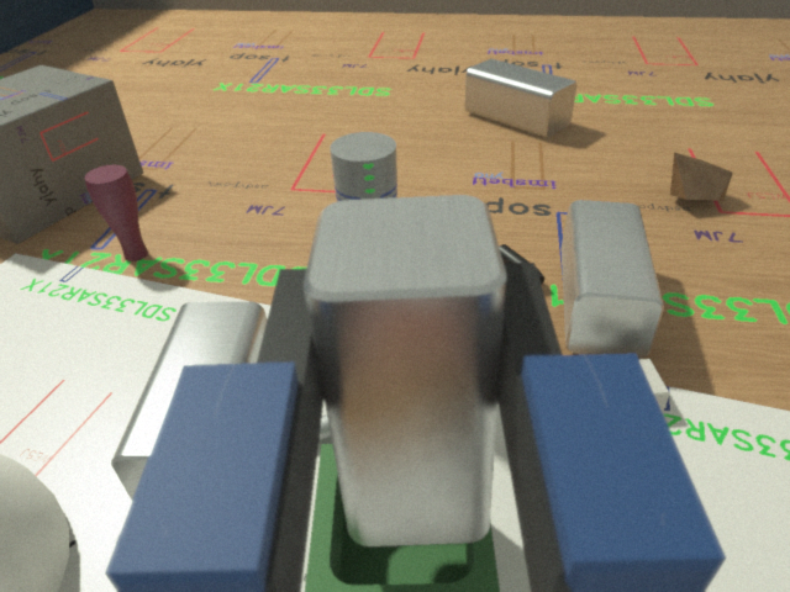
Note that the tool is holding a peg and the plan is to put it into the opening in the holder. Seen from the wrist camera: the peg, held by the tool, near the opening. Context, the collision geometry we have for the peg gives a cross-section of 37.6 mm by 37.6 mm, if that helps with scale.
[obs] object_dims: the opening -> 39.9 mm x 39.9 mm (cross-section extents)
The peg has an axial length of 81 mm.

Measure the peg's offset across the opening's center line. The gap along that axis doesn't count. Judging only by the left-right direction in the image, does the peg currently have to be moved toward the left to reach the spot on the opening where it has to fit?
Yes
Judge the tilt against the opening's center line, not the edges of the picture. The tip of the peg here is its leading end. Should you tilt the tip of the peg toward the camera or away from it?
away
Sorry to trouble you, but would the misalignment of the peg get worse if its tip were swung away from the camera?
No
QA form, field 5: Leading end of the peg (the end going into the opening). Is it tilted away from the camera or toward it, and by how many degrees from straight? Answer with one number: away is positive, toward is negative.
-3.0°
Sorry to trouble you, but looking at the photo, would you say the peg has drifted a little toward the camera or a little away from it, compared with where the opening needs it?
away
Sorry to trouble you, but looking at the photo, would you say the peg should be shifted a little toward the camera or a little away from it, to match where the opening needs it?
toward
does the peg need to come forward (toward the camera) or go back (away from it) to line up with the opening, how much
forward, 2 mm
